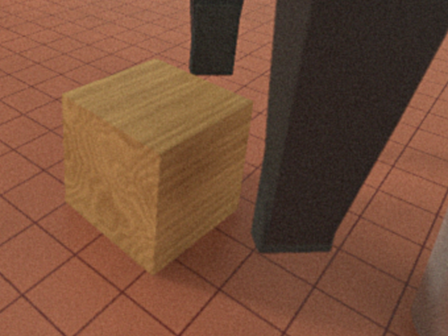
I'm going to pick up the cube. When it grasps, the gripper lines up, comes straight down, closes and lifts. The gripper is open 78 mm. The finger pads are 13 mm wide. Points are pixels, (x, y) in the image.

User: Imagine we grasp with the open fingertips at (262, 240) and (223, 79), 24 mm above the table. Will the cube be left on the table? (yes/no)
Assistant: yes
